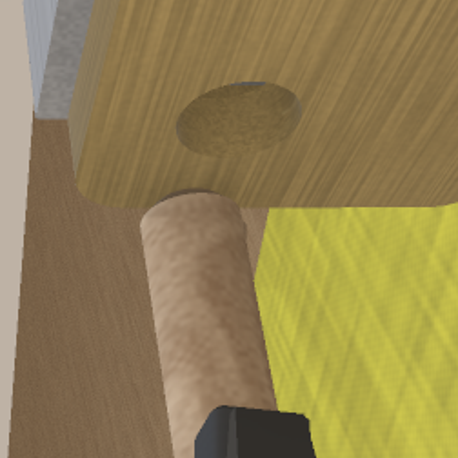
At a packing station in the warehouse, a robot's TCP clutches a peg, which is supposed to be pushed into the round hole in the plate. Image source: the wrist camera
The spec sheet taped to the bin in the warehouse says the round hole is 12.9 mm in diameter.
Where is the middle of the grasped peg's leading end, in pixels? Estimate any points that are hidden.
[188, 207]

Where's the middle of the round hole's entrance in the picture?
[239, 121]

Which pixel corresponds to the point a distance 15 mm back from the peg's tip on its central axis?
[208, 327]

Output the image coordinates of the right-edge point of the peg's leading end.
[222, 200]

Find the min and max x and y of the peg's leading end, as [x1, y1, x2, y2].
[154, 188, 222, 225]

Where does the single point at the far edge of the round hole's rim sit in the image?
[243, 156]

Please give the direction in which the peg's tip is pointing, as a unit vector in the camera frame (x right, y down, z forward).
[-0.15, -0.89, 0.42]

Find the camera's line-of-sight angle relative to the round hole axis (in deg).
56 degrees

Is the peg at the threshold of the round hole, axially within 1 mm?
Yes

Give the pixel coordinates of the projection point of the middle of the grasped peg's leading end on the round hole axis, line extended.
[239, 122]

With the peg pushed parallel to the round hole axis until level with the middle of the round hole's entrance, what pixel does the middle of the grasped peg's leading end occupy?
[188, 205]

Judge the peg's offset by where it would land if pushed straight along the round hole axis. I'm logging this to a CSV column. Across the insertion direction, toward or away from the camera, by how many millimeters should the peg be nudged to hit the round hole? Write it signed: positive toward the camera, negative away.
14.3
